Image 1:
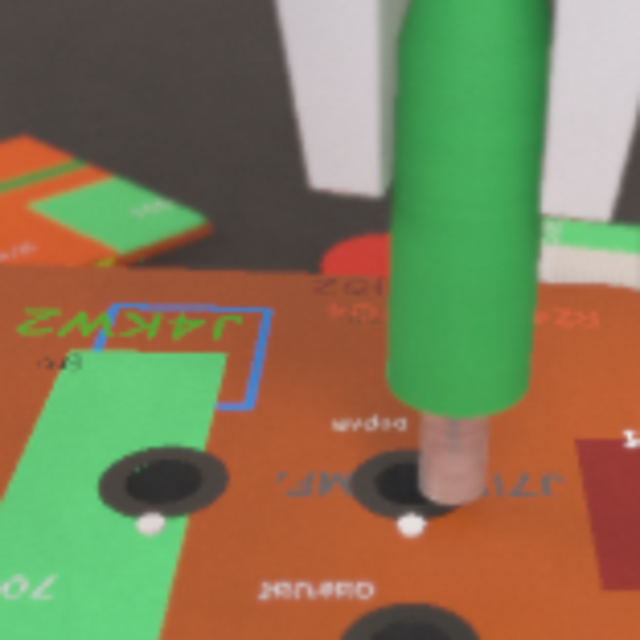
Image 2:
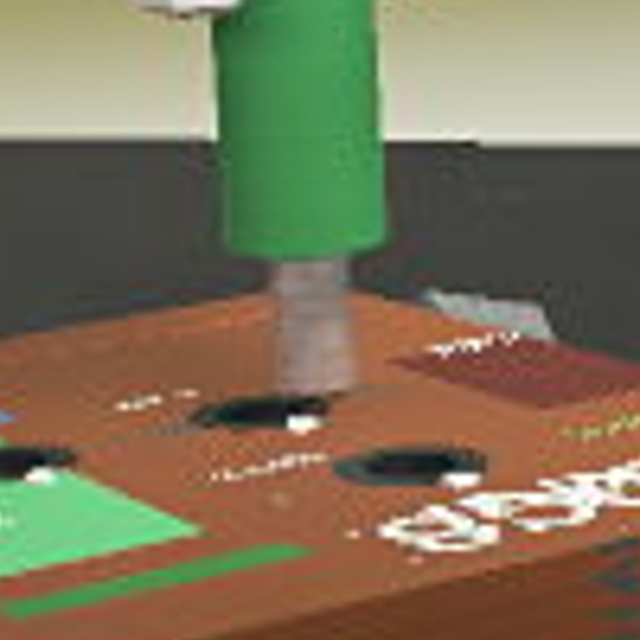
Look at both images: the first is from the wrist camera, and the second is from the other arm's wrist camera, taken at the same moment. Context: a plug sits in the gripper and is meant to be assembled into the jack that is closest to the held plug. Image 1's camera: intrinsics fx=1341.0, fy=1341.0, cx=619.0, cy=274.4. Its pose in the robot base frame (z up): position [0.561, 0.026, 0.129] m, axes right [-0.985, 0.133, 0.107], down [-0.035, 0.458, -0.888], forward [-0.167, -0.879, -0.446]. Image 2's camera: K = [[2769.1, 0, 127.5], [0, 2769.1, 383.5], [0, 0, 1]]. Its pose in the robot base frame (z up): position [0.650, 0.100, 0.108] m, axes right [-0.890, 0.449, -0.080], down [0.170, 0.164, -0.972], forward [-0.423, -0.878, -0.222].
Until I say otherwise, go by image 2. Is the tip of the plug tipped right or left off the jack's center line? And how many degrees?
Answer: 0°
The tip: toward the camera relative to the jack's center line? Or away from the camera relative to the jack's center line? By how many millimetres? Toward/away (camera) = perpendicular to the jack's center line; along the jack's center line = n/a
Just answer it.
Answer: Toward, 0.6 mm
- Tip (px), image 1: [451, 491]
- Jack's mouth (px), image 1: [411, 483]
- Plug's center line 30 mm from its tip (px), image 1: [471, 153]
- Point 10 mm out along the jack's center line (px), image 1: [415, 382]
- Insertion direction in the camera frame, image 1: [-0.11, 0.89, 0.45]
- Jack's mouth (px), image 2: [259, 412]
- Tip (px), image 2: [316, 395]
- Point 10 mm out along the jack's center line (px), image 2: [249, 273]
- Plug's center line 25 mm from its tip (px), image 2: [293, 39]
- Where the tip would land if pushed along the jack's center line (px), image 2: [317, 410]
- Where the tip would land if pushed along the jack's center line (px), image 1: [451, 502]
